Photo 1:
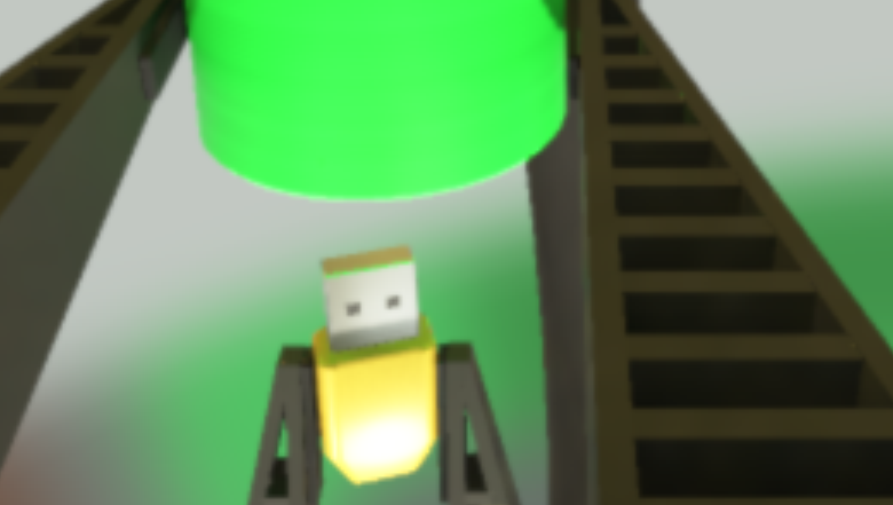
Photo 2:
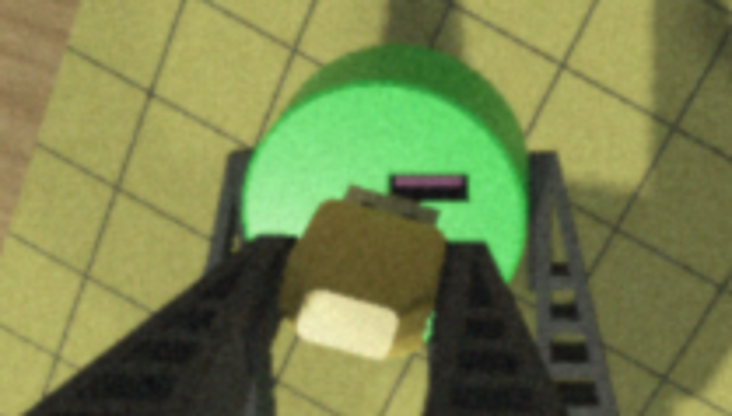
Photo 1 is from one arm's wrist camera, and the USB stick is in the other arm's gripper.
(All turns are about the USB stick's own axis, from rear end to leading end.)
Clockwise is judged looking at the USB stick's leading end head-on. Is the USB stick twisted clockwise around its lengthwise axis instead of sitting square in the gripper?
no
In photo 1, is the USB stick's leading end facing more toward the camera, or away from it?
toward
